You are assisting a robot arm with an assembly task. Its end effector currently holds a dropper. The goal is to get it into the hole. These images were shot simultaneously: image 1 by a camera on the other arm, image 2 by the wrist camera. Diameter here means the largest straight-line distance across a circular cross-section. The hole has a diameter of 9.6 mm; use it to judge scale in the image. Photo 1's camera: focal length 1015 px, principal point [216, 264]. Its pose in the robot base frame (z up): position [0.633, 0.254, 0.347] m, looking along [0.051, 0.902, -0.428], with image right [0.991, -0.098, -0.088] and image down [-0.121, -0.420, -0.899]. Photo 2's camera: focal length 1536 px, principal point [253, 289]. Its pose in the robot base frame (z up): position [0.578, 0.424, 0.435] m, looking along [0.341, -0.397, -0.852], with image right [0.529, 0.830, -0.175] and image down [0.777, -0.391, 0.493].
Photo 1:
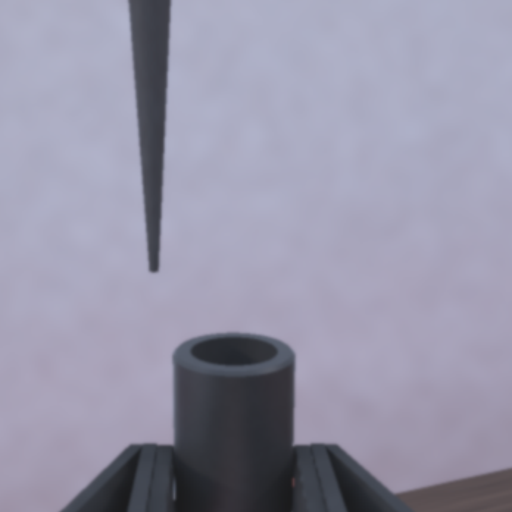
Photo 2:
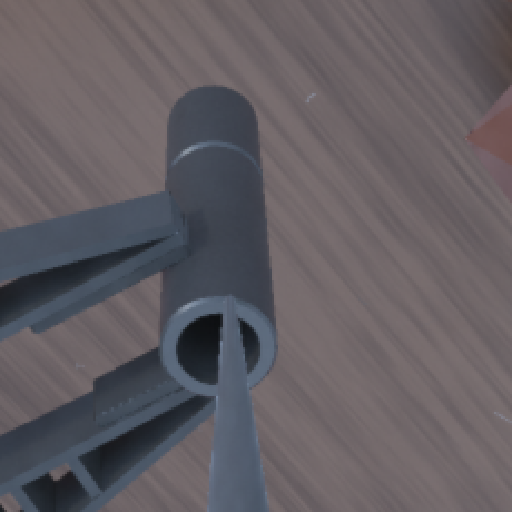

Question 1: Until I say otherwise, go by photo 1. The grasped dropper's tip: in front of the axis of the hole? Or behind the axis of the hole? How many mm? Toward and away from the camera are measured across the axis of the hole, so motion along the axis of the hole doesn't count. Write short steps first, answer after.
Photo 1: tip at [154, 271], hole at [234, 350]
Photo 2: tip at [229, 299], hole at [218, 349]
Let g be the gap along the axis, d the offset away from photo 1's camera, and s the offset to the right in photo 1
s ≈ -8.8 mm
In photo 1 it looks 8.9 mm out along the axis: 0.94 g + 0.33 d + 0.01 s = 8.9
In photo 2 it looks 1.3 mm across the axis (right is positive): 0.88 d + 0.47 s = 1.3
Solving: g = 7.4 mm, d = 6.2 mm
Final answer: Behind, 6.2 mm
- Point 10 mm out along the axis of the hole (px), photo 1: [234, 262]
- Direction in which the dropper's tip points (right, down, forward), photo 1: [0.00, 0.97, 0.25]
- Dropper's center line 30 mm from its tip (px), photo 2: [236, 470]
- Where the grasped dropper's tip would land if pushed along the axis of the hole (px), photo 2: [228, 266]
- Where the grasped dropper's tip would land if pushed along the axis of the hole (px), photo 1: [155, 333]
